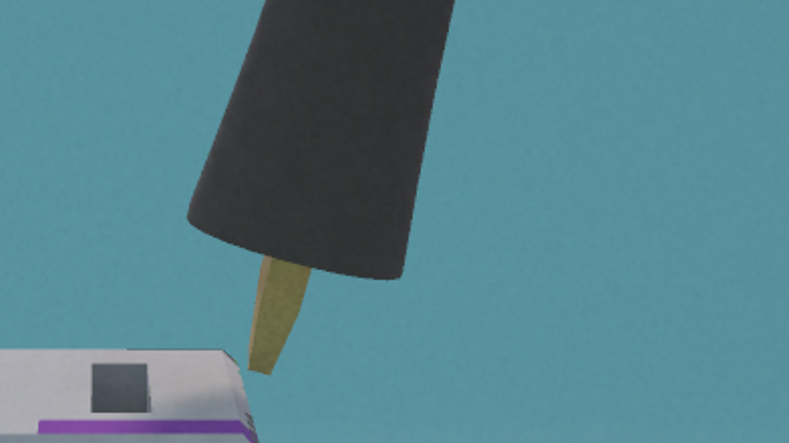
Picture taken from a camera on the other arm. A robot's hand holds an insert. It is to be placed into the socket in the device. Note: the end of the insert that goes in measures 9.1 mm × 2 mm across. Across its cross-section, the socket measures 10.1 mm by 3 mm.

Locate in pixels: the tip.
[259, 360]
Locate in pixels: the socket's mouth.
[120, 387]
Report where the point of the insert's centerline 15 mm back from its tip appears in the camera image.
[339, 72]
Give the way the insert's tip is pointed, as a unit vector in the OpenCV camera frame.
[-0.24, 0.92, 0.32]
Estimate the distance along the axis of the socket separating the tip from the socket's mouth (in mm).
1 mm
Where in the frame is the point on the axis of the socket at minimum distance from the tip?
[120, 362]
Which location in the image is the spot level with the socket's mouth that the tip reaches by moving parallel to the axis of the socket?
[258, 385]
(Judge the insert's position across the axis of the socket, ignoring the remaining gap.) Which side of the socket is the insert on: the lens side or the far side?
the far side
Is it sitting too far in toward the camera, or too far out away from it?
Too far out away from it
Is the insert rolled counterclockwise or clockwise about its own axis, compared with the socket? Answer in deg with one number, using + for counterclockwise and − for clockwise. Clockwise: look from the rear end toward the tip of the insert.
-5
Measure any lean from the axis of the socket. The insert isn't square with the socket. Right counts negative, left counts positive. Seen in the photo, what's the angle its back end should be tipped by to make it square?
14°
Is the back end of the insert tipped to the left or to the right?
right
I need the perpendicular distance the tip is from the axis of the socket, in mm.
7 mm
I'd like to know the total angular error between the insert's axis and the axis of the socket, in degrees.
14 deg
